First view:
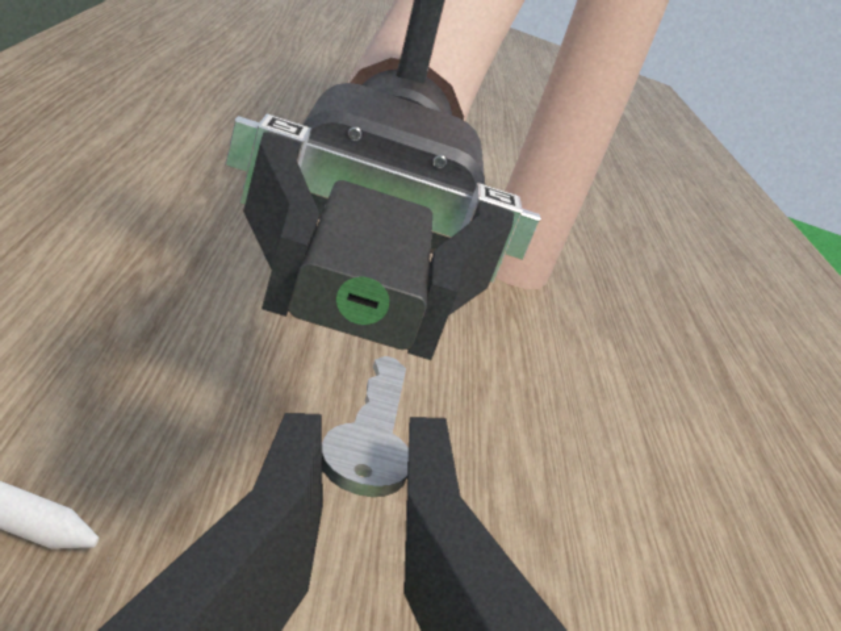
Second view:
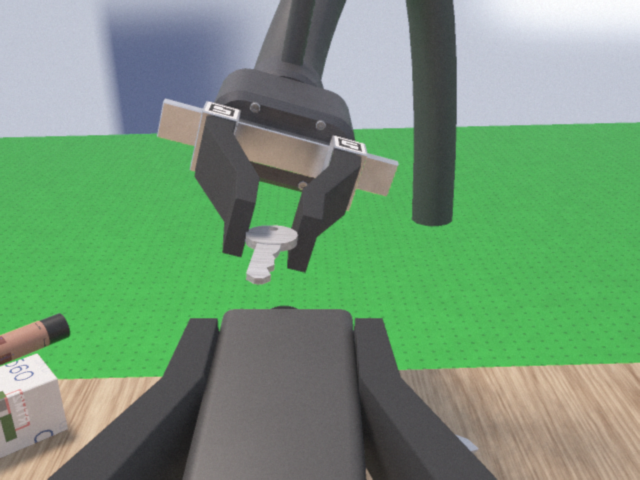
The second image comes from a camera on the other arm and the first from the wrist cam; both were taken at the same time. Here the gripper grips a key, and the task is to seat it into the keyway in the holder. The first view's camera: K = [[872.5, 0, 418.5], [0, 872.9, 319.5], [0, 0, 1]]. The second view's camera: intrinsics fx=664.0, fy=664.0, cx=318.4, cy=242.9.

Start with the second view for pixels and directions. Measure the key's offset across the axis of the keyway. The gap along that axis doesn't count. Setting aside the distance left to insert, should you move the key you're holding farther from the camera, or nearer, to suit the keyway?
Nearer
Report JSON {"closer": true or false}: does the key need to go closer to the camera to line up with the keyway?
{"closer": true}
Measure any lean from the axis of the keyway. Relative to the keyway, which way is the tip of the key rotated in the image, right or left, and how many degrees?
Left, 3.0 degrees
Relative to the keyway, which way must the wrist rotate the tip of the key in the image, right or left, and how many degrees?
Right, 3.0 degrees
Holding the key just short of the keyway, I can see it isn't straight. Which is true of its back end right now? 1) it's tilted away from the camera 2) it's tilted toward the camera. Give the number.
1
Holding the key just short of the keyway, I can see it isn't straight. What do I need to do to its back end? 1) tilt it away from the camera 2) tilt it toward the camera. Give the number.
2
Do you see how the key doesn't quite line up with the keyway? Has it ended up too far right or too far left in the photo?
It's ended up too far left.
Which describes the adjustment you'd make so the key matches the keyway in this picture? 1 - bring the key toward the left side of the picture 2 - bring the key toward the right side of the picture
2
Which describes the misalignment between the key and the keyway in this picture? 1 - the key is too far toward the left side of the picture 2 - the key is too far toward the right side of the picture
1
